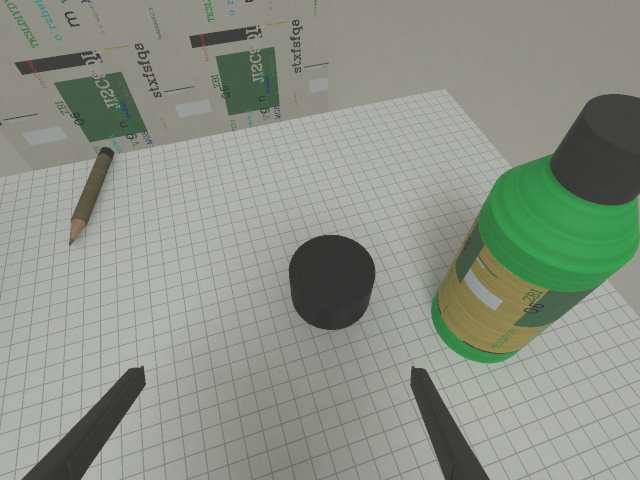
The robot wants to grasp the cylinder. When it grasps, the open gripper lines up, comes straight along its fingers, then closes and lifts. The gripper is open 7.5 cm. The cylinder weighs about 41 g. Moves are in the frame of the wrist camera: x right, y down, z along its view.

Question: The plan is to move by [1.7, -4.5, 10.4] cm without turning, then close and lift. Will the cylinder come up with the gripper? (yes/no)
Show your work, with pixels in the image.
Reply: Open fingertips: [261, 227] and [397, 227]
Their height above the table: 3.7 cm
Way in: clear.
Between the pads: nothing. They close 1.1 cm to the side of it.
Answer: no

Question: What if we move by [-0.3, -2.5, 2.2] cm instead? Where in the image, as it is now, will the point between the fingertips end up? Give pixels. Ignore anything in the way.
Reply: [275, 279]

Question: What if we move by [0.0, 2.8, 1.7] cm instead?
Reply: [283, 442]
